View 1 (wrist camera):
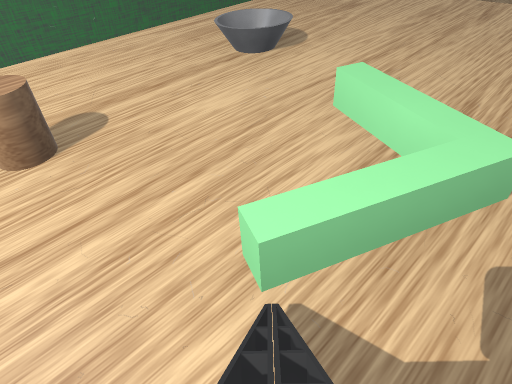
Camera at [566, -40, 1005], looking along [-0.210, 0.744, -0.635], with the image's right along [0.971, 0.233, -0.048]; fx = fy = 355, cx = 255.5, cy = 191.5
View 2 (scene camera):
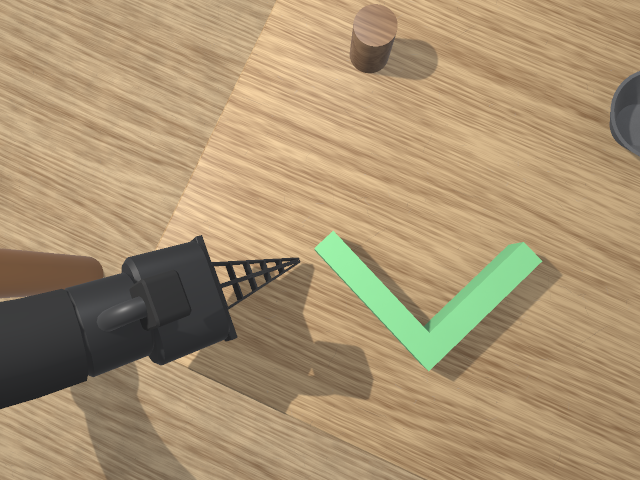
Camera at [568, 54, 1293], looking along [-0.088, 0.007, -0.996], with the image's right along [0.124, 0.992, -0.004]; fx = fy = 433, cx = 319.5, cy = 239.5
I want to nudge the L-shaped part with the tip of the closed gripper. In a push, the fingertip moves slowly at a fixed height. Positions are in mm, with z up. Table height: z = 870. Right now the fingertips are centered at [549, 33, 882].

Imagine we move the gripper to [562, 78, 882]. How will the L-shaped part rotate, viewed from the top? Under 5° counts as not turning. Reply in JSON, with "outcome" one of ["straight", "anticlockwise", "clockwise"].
{"outcome": "clockwise"}

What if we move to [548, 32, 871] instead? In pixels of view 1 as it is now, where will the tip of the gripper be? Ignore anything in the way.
[269, 332]

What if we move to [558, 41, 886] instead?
[299, 296]

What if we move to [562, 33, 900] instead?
[310, 293]
